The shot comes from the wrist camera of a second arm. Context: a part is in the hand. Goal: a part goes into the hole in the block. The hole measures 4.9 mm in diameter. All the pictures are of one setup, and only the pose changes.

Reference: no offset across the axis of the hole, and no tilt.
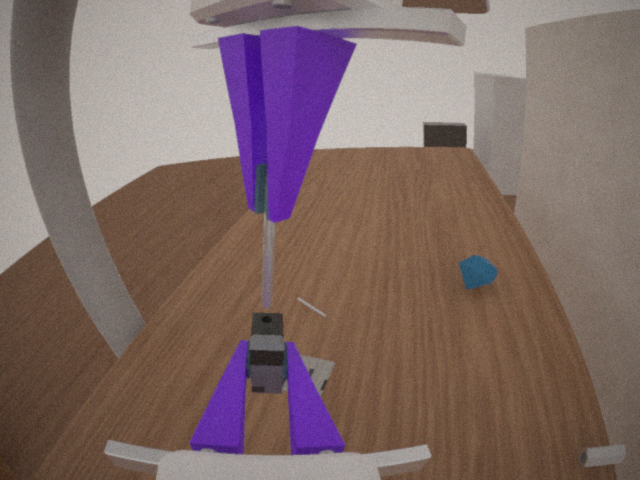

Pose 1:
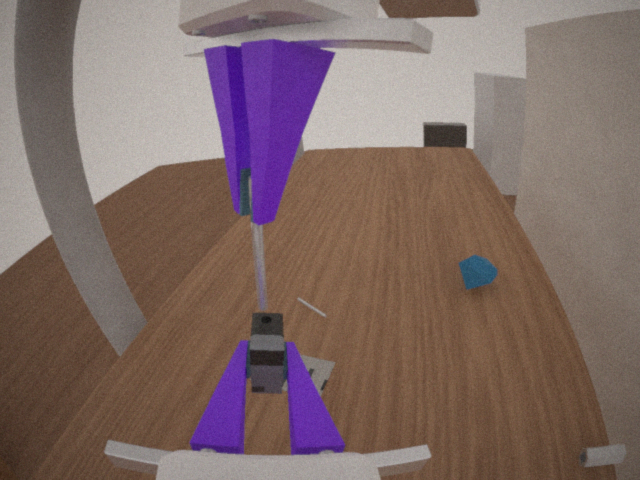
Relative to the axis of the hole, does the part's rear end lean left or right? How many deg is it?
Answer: left, 5°

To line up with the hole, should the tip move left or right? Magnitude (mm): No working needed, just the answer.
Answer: right, 1 mm

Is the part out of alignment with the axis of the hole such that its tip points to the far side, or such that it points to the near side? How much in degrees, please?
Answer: near side, 3°
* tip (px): (263, 308)

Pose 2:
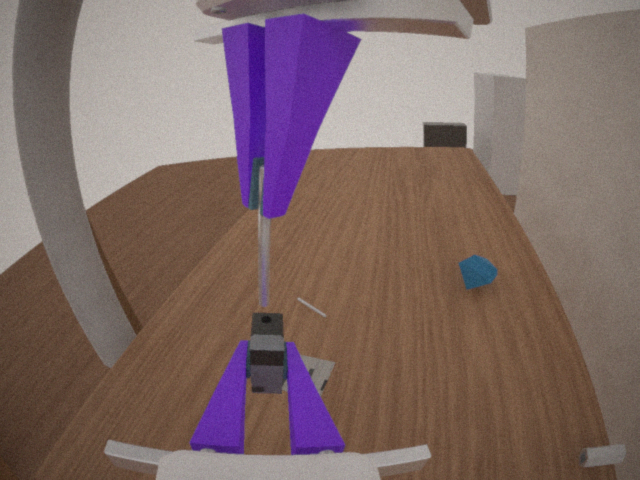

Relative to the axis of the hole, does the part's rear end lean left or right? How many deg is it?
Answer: left, 1°

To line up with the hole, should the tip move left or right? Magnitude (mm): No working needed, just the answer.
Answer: right, 1 mm

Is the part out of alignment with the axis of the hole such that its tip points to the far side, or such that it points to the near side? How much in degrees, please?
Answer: far side, 1°
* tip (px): (264, 304)

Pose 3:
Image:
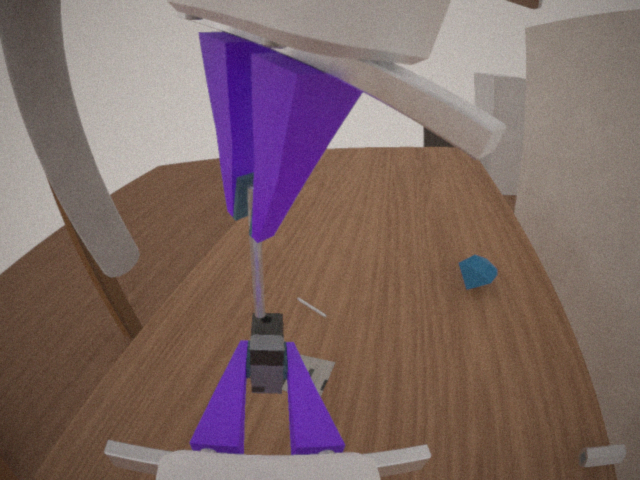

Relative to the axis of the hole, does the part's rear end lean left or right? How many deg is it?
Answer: left, 3°

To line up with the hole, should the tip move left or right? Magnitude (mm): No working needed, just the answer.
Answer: right, 3 mm

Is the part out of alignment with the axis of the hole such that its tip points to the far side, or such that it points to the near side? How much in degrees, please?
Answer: far side, 3°
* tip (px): (260, 315)

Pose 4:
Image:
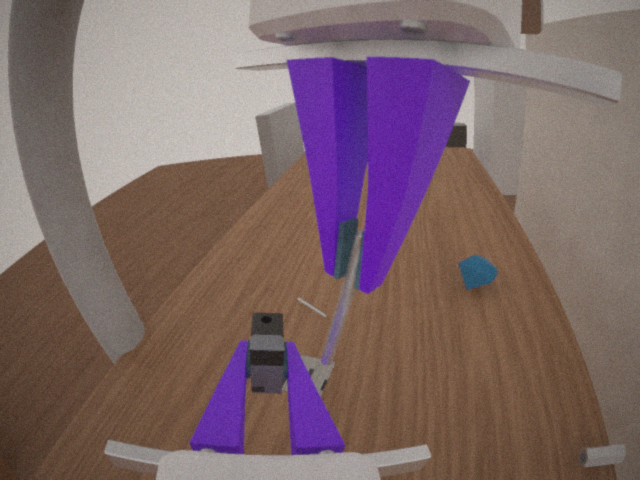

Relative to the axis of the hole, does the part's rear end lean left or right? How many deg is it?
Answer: right, 4°

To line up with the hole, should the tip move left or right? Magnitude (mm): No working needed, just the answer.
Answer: left, 26 mm

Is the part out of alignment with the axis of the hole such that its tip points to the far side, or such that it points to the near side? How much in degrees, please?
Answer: far side, 4°
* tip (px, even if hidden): (326, 361)

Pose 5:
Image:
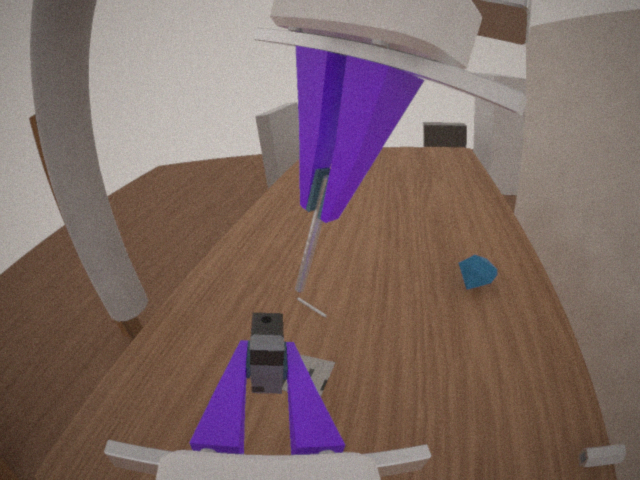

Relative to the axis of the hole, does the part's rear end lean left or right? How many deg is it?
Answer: right, 7°

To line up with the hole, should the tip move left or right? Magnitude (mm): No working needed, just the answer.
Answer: left, 14 mm

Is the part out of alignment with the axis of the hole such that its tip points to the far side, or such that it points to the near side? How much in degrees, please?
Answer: far side, 6°
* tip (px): (299, 289)

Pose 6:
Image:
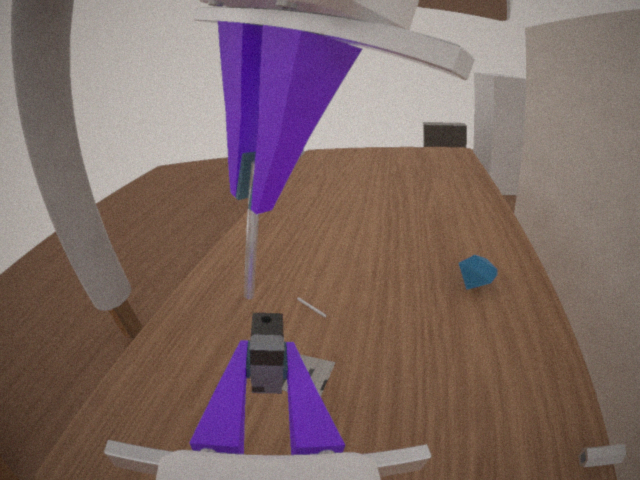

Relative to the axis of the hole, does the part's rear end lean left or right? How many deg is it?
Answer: right, 2°

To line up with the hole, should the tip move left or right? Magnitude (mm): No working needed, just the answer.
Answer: right, 8 mm

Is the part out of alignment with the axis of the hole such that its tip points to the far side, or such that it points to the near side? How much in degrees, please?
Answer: near side, 1°
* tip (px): (249, 296)

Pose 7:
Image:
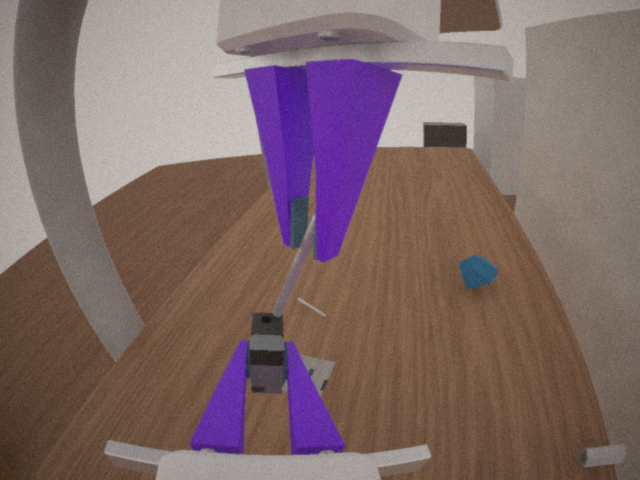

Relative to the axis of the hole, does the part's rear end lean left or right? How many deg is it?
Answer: right, 12°

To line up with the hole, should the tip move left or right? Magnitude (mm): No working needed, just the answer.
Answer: left, 5 mm

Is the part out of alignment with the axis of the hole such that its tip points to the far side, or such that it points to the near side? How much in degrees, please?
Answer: far side, 15°
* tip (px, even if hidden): (277, 313)
